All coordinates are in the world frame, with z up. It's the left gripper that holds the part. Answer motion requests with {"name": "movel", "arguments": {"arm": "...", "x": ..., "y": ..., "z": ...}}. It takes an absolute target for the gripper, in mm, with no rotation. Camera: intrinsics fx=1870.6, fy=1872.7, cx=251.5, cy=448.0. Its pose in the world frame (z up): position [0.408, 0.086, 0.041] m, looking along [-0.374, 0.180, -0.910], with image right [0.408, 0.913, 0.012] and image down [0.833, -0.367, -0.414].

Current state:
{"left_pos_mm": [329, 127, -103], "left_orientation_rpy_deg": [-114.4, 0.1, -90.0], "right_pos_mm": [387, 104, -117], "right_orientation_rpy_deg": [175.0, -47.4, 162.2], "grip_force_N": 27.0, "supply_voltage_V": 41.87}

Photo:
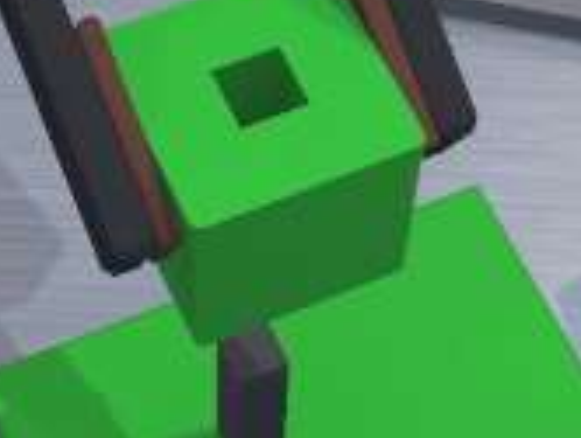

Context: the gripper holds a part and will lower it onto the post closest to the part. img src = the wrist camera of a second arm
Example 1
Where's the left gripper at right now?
[329, 127, -103]

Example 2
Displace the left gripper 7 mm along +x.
{"name": "movel", "arguments": {"arm": "left", "x": 336, "y": 127, "z": -103}}

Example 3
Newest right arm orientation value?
[175.0, -47.4, 162.2]
